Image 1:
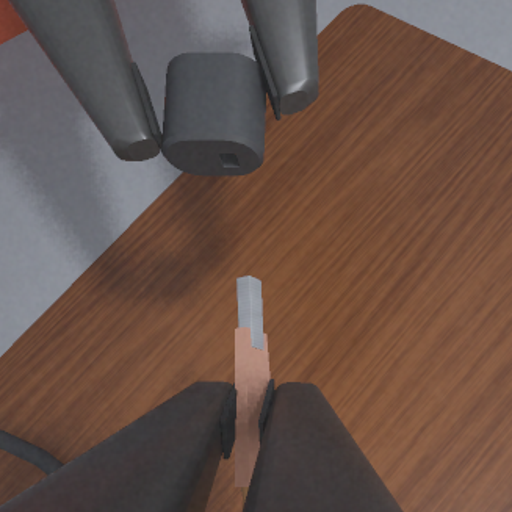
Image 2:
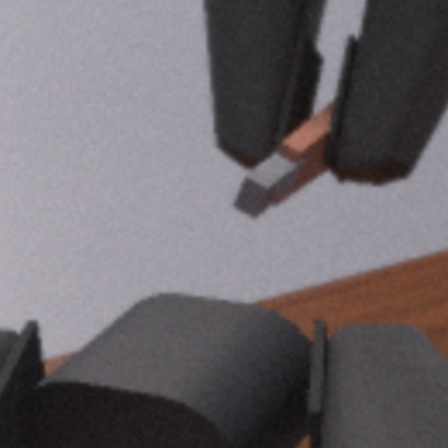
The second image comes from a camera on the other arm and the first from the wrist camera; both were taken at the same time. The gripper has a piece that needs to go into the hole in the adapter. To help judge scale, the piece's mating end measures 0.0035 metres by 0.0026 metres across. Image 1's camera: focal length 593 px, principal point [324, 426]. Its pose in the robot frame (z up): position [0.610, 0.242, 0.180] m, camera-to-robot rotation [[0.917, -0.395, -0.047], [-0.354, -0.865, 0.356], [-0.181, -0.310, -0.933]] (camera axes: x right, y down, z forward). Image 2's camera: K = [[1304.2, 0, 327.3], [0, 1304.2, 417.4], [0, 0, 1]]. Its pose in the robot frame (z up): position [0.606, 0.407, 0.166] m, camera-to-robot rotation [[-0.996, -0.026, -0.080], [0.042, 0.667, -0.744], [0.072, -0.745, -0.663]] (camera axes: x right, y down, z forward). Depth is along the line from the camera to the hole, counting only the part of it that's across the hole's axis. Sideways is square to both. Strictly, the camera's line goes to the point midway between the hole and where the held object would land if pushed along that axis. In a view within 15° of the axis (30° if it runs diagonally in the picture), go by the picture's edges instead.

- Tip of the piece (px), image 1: [248, 279]
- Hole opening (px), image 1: [229, 160]
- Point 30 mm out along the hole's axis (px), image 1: [221, 322]
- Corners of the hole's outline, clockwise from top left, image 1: [219, 154], [235, 154], [239, 166], [223, 166]
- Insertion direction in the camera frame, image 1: [0.02, -0.99, 0.15]
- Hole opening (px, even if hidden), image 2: [191, 365]
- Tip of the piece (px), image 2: [249, 197]
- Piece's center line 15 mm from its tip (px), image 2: [298, 159]
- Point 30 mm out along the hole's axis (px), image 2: [324, 233]
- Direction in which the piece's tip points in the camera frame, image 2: [-0.29, 0.41, -0.87]
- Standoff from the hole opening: 24.3 mm
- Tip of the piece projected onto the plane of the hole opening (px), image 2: [126, 298]
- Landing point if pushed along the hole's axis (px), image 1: [254, 143]
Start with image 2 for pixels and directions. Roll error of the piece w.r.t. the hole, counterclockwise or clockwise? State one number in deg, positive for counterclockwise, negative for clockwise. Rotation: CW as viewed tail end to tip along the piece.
+24.7
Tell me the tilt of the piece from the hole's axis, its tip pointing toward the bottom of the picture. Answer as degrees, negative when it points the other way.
-0.4
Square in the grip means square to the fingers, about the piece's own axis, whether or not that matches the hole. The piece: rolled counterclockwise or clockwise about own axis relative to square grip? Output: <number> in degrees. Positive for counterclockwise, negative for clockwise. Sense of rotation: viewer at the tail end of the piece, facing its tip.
+24.5
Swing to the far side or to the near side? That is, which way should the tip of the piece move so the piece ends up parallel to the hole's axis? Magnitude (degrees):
Far side, 5.9°
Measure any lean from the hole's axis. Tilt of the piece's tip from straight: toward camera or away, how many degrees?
Toward, 5.9°
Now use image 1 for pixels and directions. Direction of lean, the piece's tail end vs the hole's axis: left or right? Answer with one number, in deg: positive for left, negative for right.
-4.8
